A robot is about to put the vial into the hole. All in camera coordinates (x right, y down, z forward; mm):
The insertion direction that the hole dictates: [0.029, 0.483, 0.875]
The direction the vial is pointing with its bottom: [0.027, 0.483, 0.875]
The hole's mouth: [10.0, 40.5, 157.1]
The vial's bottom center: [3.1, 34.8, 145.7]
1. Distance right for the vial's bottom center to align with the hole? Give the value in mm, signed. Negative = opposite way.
6
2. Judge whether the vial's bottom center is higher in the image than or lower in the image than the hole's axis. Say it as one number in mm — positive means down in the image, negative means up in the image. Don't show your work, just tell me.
1
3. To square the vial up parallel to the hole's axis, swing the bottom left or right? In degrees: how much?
0°
